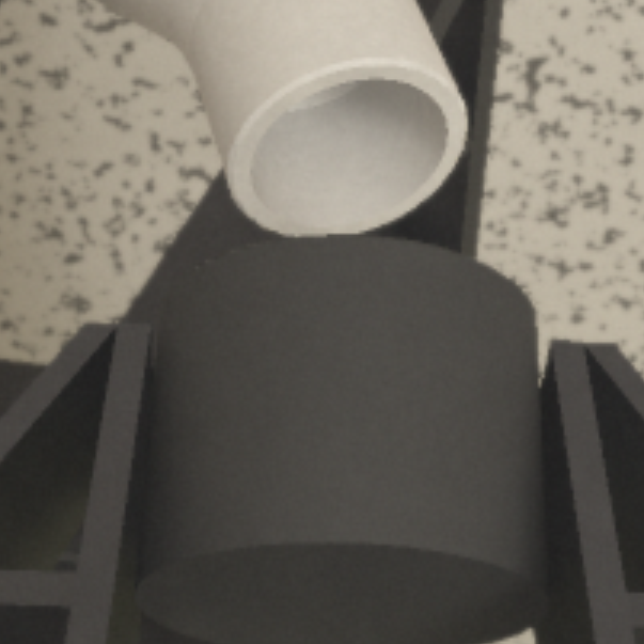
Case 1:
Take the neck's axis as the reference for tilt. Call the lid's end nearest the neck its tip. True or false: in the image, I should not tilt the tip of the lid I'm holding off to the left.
False

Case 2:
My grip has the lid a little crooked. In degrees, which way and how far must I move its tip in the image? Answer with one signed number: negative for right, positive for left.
19°

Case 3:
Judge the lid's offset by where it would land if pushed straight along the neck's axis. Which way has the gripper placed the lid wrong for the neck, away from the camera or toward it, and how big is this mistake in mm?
Toward the camera, 1.7 mm.

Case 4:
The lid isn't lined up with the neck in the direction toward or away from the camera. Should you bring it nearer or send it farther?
Farther

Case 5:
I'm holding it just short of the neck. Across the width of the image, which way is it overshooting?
To the left.

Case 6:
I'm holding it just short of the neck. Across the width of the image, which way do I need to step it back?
To the right.

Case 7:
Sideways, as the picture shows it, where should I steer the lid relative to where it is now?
Further right

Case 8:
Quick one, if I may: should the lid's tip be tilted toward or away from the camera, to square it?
Away

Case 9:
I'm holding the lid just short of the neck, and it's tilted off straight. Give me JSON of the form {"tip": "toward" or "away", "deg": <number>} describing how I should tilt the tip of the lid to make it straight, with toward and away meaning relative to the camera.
{"tip": "away", "deg": 9}
